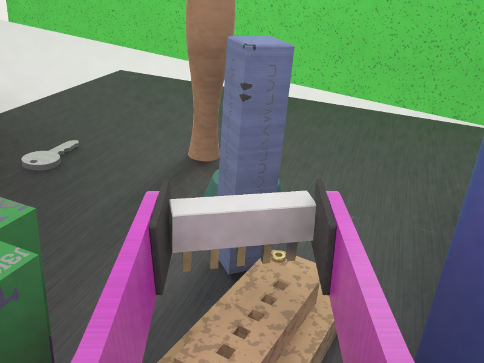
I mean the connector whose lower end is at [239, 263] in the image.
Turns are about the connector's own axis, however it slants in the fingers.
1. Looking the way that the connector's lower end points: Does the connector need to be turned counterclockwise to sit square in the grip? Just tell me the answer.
No
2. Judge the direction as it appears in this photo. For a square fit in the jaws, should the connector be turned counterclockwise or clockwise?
Clockwise
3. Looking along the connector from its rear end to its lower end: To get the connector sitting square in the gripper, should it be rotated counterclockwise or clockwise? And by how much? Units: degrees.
Clockwise, 14°
